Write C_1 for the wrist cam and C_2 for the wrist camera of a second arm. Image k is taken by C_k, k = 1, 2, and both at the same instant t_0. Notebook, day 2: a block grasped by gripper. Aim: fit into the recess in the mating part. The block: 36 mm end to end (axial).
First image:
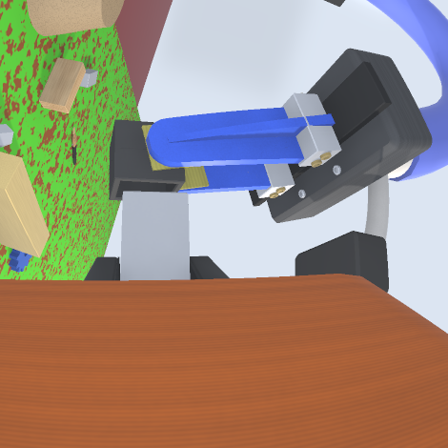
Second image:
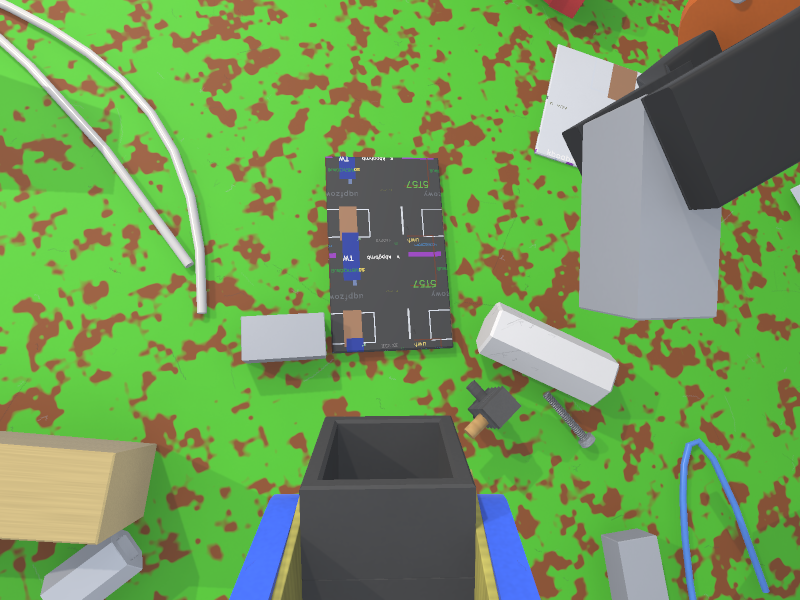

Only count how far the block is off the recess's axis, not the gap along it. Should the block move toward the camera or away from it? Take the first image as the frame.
away
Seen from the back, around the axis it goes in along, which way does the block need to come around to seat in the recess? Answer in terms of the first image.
Clockwise
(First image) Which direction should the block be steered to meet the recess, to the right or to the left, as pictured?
It should be steered to the left.
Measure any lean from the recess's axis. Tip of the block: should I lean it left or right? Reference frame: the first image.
Left.
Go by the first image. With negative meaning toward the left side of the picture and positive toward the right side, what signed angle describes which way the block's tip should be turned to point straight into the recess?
-2°
